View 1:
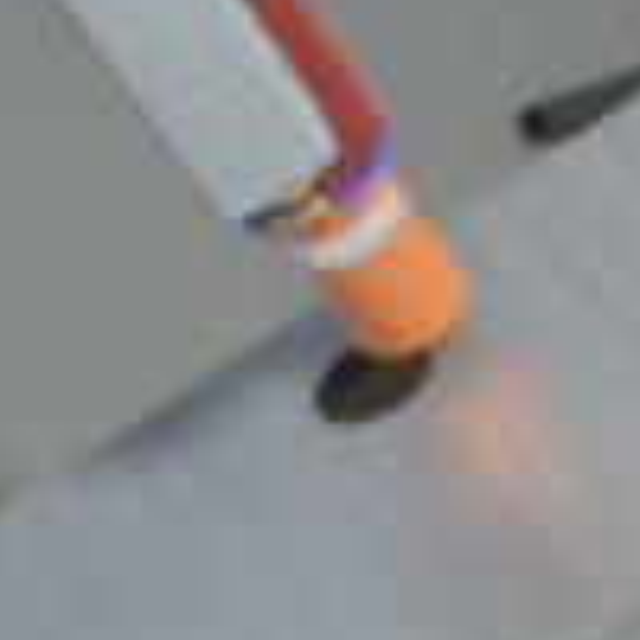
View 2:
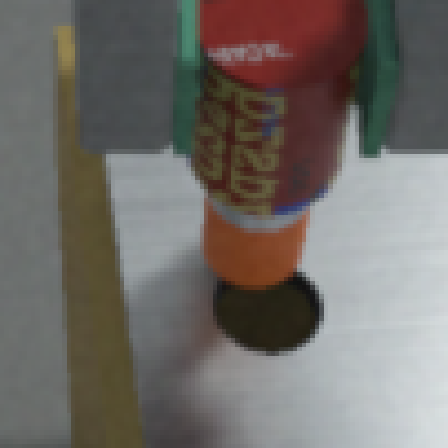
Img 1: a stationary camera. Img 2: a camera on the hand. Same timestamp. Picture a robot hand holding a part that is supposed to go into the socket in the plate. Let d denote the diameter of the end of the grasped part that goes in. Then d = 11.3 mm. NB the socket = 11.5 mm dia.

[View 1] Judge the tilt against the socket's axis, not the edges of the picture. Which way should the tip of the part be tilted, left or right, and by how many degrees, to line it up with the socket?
Left, 4 degrees

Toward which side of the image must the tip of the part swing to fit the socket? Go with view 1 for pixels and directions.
Left

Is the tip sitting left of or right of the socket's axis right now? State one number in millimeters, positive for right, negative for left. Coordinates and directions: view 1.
+6

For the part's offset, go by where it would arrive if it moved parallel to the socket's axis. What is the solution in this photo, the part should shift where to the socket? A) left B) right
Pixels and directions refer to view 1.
A

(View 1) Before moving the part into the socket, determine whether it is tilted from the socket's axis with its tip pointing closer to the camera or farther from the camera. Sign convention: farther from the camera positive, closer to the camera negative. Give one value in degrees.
-2
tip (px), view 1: [413, 316]
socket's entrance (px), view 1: [372, 378]
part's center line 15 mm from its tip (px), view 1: [337, 209]
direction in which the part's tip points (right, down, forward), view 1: [0.60, 0.61, 0.51]
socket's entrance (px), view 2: [268, 306]
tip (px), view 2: [252, 245]
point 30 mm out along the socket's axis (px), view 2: [297, 145]
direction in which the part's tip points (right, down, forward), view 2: [0.00, 0.57, 0.82]
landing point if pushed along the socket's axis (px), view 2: [249, 260]
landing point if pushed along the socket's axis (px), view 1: [425, 337]

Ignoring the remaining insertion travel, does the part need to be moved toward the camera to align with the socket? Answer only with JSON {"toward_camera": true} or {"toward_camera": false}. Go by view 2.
{"toward_camera": true}

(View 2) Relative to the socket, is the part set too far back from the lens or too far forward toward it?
Too far back from the lens, 6 mm.
